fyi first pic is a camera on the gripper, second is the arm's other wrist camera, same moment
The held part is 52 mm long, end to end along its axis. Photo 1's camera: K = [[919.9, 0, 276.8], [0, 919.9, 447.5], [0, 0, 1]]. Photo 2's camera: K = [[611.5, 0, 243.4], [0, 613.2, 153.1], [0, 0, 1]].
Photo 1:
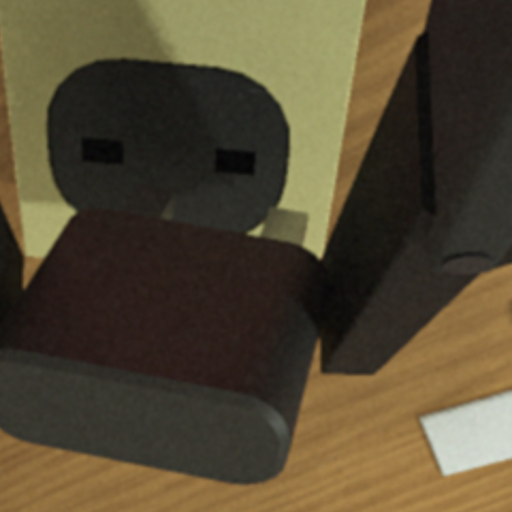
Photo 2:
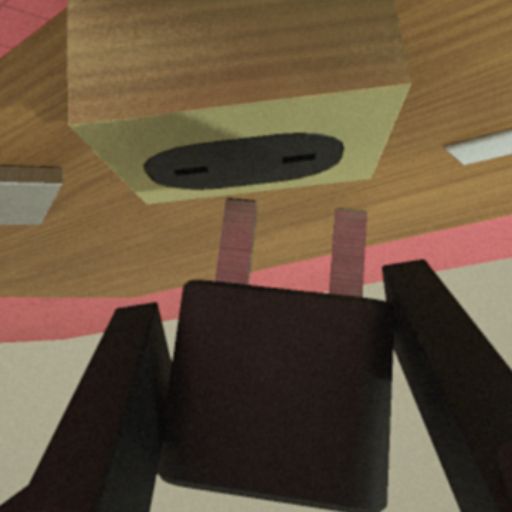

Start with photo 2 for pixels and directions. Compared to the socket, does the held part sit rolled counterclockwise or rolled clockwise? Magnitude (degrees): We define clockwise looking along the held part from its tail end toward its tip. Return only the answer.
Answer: Counterclockwise, 1°
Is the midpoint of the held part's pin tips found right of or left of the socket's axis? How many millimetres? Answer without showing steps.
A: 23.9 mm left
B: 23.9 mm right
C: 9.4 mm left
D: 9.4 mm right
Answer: D
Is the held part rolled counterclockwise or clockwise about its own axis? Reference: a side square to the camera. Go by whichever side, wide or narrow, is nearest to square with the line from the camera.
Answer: Counterclockwise
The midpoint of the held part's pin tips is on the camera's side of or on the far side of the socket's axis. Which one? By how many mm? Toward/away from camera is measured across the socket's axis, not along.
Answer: Far side, 3.0 mm
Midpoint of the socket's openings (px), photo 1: [169, 156]
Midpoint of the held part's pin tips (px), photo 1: [223, 206]
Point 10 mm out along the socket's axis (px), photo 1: [165, 189]
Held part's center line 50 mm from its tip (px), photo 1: [132, 414]
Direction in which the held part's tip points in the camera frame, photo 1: [0.19, -0.71, 0.68]
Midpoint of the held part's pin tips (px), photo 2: [295, 205]
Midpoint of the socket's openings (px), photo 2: [244, 164]
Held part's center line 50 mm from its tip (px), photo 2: [270, 479]
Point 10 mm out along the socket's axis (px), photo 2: [249, 212]
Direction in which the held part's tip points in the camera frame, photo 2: [0.12, -0.95, 0.30]
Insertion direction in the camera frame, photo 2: [-0.10, -0.94, 0.32]
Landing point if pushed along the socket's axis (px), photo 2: [290, 164]
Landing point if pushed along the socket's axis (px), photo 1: [224, 177]
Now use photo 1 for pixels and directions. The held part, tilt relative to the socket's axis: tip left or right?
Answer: Right
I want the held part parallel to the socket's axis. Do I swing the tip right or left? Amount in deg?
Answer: Left, 12°
